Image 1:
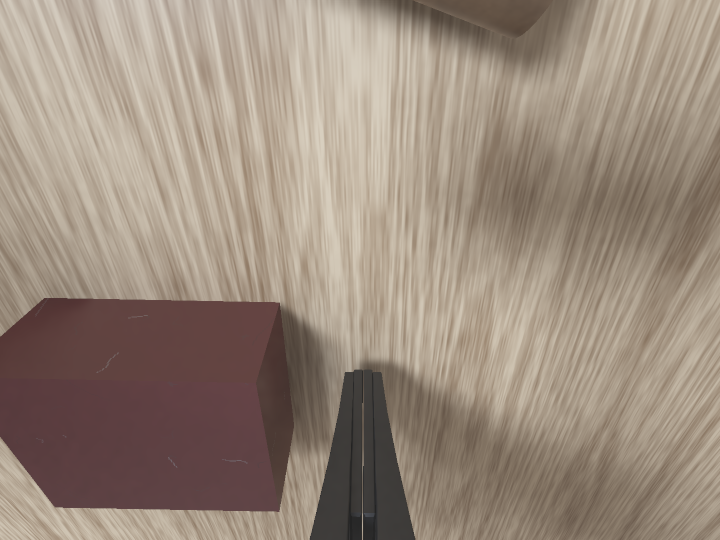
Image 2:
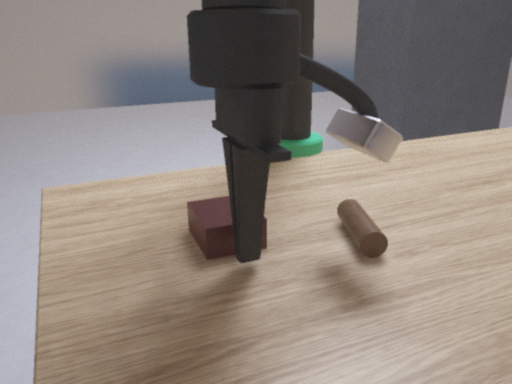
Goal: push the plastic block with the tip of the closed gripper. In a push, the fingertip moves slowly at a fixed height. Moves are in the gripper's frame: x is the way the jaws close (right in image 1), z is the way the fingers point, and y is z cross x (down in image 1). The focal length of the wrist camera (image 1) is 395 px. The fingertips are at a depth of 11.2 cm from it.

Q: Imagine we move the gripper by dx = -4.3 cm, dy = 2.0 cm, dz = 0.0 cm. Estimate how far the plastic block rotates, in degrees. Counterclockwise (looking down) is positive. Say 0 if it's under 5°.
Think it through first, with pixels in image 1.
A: The push goes from (363, 389) to (225, 431).
In image 1, it goes mostly left.
The center of mass is at (164, 407). Projected to the push's height, it's at (175, 387).
The push's line passes below the center of mass.
Pushing left, below the center of mass, turns it clockwise.
Answer: -21
